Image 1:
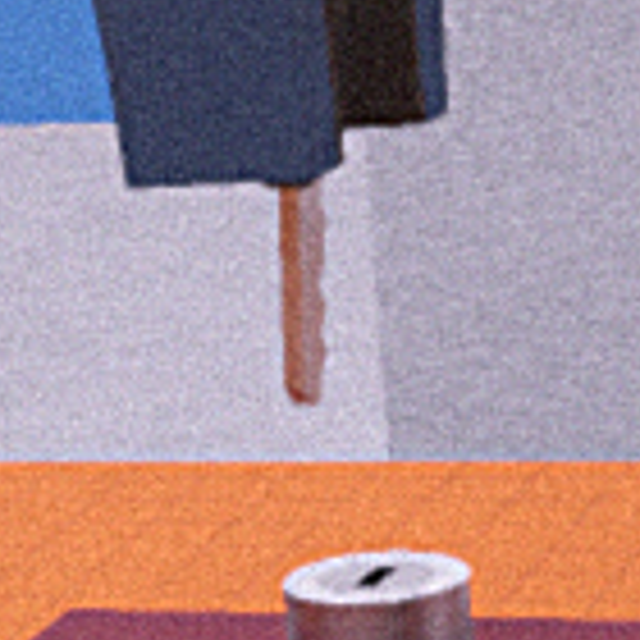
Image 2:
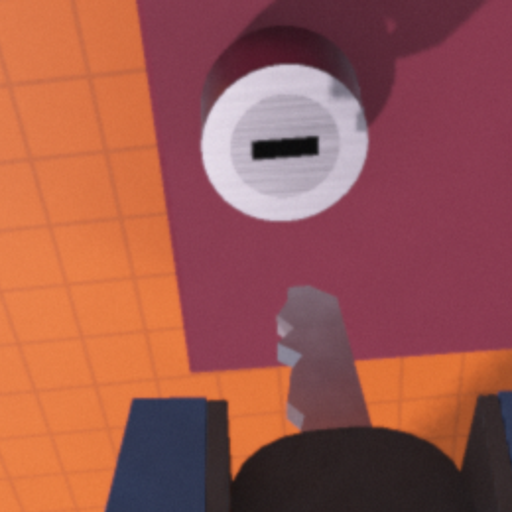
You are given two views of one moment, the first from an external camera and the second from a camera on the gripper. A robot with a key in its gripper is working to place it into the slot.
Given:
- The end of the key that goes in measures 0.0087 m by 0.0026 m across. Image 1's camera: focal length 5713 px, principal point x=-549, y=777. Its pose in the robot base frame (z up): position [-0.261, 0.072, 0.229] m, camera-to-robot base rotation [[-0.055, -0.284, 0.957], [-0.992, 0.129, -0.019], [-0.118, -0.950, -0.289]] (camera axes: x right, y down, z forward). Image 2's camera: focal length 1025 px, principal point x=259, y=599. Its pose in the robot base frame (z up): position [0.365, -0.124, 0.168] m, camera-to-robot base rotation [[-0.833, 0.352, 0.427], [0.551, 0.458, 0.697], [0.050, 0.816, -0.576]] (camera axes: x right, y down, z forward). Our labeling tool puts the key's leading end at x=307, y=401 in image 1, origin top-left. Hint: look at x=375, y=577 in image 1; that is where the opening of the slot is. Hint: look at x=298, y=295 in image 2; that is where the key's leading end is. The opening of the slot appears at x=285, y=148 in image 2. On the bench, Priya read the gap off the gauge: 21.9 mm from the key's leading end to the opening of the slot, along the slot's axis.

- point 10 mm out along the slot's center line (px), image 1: x=369, y=497
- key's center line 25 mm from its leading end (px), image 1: x=302, y=201
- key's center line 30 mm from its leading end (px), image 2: x=336, y=455
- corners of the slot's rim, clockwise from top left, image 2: x=250, y=140, x=318, y=135, x=318, y=155, x=251, y=160
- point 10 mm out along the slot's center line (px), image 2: x=290, y=191
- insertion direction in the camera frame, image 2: [-0.05, -0.82, 0.58]
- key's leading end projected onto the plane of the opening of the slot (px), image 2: x=287, y=193
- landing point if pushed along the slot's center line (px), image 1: x=321, y=576

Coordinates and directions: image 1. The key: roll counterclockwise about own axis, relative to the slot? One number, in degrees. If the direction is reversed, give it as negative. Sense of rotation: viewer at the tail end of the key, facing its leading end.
-2

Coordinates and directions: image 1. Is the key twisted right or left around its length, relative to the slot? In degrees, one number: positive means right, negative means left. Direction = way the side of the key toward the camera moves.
-2

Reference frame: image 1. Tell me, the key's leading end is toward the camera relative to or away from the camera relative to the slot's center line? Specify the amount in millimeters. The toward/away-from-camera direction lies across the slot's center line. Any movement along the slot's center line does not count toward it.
away, 2 mm

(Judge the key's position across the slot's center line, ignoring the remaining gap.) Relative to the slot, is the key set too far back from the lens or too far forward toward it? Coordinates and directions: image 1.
Too far back from the lens, 2 mm.

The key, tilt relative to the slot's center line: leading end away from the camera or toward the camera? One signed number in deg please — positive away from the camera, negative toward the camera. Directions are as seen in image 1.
+5

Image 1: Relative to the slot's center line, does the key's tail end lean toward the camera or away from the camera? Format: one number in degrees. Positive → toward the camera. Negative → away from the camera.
+5

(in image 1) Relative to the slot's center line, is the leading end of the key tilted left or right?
left

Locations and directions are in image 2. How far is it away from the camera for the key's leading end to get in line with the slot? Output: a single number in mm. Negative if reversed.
-7

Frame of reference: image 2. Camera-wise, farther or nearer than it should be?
Farther
